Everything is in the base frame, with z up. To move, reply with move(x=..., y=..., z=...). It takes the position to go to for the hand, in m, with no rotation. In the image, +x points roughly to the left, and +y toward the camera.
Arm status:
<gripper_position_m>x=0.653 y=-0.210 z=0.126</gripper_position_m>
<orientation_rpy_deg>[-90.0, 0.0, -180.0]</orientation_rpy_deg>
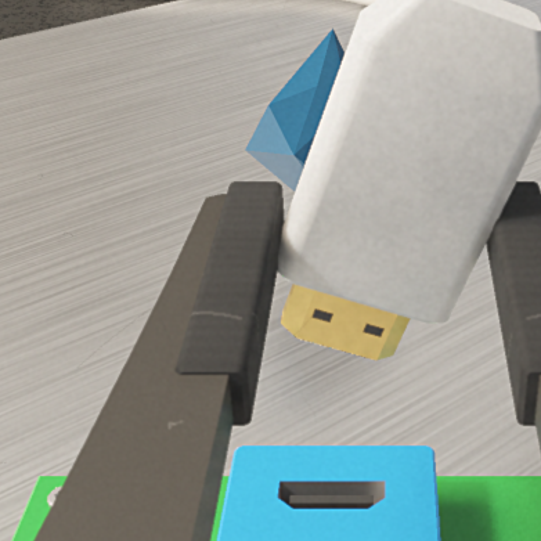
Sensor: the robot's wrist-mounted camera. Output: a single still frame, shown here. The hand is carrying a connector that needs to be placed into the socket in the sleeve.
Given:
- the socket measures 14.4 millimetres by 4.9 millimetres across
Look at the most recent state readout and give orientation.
[-90.0, 0.0, -180.0]
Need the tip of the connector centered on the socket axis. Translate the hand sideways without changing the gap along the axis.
move(x=0.654, y=-0.211, z=0.126)
